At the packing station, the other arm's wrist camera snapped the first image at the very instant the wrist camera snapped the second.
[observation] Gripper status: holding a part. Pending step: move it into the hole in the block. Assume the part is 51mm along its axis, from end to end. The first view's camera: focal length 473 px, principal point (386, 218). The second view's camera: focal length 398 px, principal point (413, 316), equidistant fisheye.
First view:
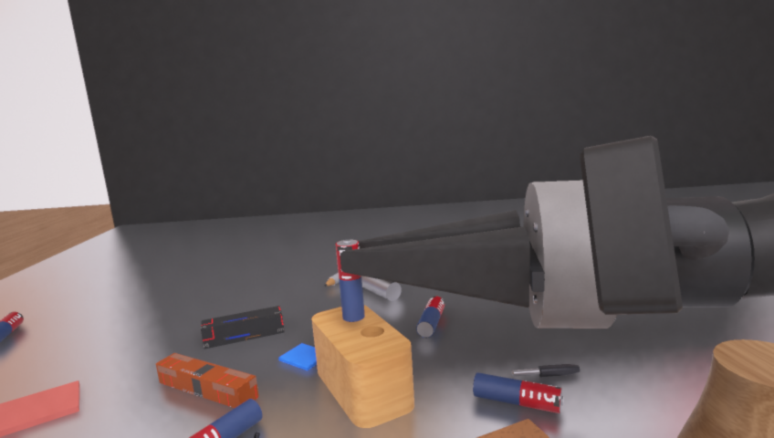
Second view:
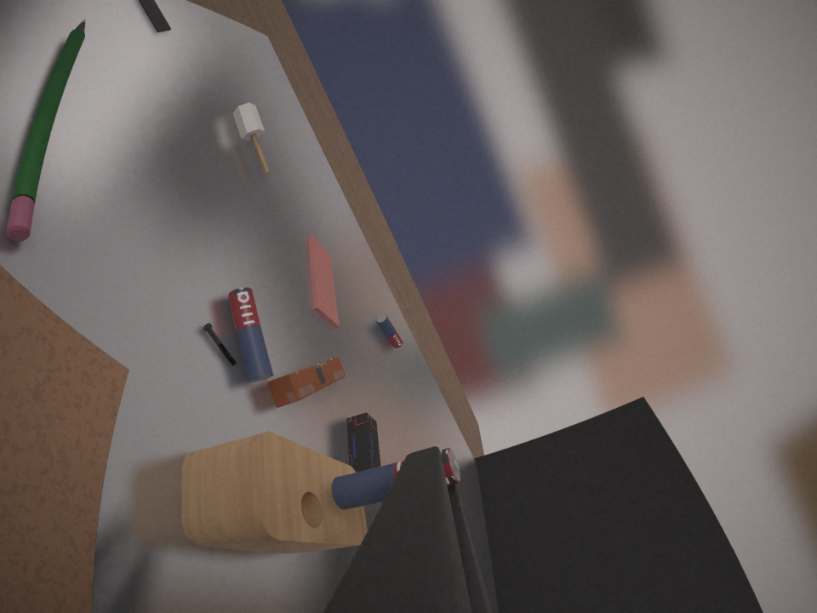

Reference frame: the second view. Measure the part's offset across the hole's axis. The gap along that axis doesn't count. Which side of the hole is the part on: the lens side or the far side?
the far side
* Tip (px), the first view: (353, 317)
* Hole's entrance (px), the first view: (372, 331)
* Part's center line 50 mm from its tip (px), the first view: (347, 242)
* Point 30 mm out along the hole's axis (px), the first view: (368, 286)
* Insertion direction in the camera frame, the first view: [0.07, 0.97, 0.23]
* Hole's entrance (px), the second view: (312, 509)
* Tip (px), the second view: (339, 493)
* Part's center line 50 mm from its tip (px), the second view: (454, 465)
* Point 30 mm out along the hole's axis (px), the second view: (380, 496)
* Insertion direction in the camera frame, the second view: [-0.92, 0.34, 0.18]
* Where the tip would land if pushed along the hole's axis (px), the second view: (325, 496)
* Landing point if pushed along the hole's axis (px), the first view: (354, 327)
